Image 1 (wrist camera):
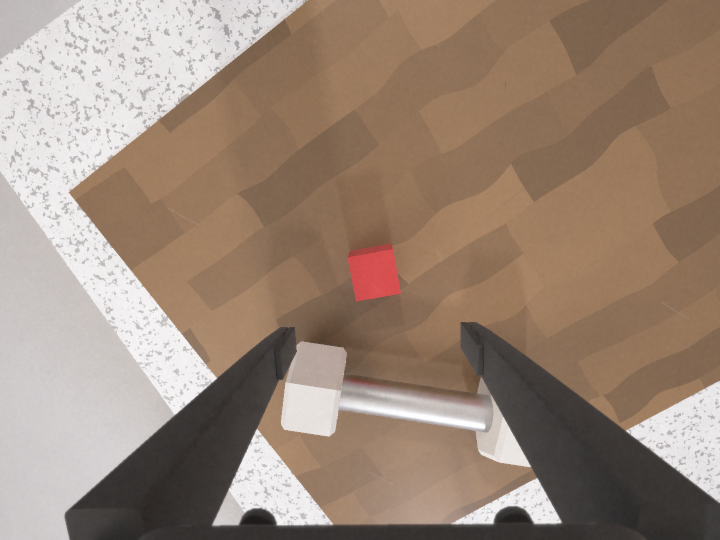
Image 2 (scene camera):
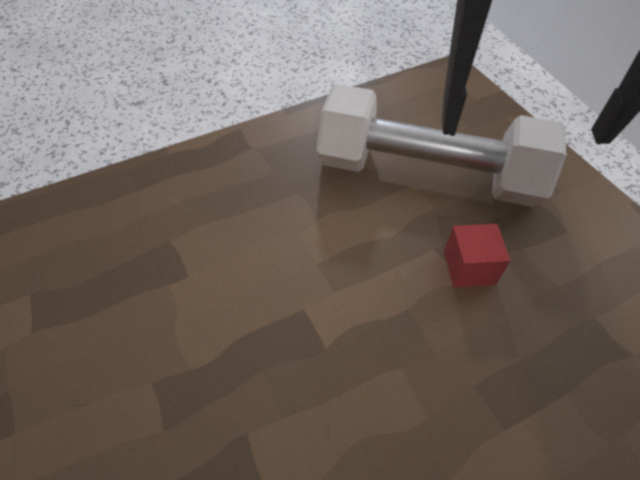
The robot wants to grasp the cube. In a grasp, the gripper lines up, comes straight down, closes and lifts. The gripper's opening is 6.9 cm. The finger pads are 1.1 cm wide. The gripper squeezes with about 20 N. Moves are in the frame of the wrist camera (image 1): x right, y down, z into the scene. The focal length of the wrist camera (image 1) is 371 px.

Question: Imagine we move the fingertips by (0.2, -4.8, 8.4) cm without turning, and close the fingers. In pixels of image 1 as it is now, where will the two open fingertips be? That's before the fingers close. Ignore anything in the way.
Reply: (321, 241) and (428, 237)

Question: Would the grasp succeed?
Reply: No.
